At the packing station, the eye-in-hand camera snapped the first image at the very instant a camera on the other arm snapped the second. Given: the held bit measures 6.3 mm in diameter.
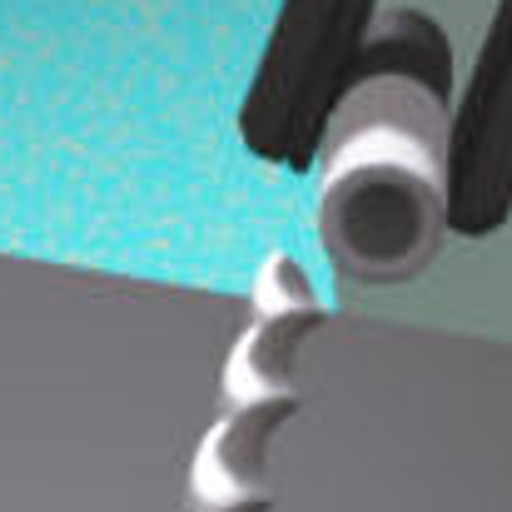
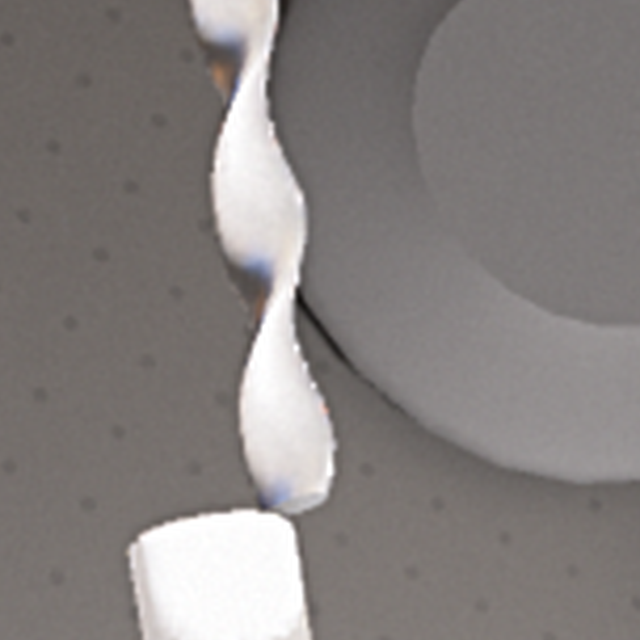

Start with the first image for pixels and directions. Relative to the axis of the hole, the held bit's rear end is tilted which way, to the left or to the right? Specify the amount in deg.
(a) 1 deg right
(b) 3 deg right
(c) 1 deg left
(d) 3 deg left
d

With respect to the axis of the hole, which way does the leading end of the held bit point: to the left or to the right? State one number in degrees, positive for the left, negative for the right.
-3

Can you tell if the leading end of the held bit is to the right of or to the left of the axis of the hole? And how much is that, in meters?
left, 0.006 m

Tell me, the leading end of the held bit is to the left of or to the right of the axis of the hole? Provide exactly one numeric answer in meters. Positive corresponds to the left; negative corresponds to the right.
0.006

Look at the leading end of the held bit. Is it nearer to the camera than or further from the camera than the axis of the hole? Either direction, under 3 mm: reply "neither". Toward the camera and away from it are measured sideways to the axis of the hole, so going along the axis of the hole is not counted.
further

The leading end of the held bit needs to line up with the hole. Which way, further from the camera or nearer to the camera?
nearer
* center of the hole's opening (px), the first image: [380, 225]
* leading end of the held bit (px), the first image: [294, 287]
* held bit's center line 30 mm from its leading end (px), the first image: [242, 454]
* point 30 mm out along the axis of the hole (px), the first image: [364, 384]
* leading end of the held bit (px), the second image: [294, 505]
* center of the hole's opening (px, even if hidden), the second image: [209, 534]
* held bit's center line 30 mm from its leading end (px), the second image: [242, 78]
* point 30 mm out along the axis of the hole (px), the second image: [131, 85]
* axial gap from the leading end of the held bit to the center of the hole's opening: 0.003 m
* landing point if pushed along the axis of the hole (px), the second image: [301, 541]
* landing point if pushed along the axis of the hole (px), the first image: [296, 275]

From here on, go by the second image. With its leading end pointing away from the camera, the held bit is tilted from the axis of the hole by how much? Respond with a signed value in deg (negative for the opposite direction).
-1
